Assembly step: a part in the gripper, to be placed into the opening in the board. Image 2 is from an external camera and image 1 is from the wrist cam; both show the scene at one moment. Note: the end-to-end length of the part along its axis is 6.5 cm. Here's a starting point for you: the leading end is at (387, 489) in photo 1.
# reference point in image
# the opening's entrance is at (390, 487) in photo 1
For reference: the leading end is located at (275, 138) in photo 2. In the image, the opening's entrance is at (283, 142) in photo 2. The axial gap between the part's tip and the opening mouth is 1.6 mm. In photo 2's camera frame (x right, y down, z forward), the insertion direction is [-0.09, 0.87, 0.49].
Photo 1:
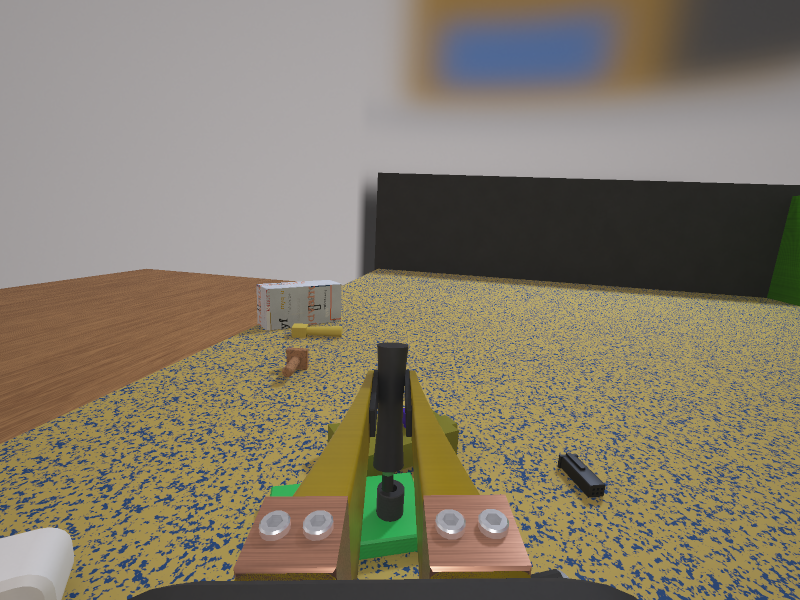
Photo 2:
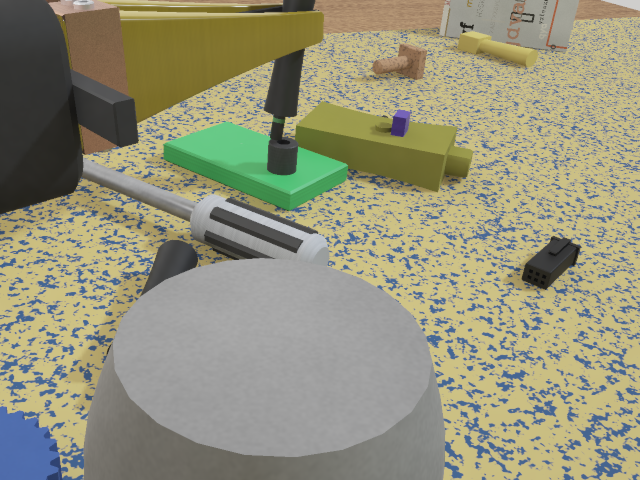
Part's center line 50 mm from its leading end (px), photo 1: (391, 379)
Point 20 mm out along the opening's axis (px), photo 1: (393, 448)
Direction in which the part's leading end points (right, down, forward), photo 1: [-0.04, 1.00, 0.06]
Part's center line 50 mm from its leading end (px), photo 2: (296, 15)
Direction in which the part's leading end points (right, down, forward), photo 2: [-0.19, 0.90, 0.39]
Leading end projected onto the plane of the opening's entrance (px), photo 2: (275, 142)
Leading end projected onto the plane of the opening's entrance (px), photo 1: (387, 492)

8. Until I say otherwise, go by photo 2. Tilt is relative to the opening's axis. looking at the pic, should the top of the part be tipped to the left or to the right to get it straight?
left

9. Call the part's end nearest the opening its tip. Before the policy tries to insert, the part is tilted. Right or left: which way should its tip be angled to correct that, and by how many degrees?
Right, 6 degrees

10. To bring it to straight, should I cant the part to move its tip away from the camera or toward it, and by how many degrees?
Tip away from the camera, 6°

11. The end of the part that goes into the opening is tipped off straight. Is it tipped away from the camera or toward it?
toward

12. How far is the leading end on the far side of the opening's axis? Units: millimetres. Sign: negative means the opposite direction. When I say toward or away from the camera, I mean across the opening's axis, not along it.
-0.7

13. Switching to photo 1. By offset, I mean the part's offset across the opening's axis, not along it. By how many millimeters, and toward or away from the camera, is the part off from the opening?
3.0 mm toward the camera.
